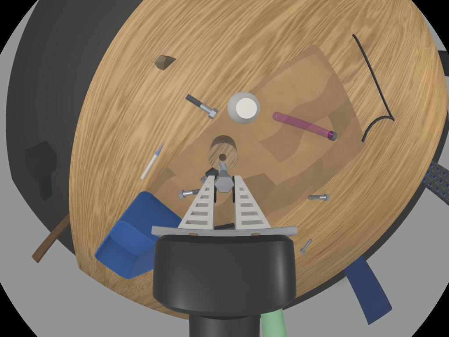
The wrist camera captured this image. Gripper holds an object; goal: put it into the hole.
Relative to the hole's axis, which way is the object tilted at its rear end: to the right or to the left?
Right

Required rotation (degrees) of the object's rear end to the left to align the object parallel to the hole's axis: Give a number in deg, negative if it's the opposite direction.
2

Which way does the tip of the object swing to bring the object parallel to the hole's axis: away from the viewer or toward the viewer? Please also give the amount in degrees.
Toward, 4 degrees

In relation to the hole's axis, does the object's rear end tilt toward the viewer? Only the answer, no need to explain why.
Yes

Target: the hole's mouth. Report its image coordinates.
(222, 157)

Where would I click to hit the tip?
(222, 165)

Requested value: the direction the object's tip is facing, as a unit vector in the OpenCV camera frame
[-0.04, -0.33, 0.94]

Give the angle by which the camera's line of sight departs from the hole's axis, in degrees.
20 degrees

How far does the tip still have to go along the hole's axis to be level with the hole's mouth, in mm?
Hard to tell at this size: roughly 17 to 35 mm. A closer look would settle it.

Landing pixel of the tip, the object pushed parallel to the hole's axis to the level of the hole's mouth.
(222, 157)
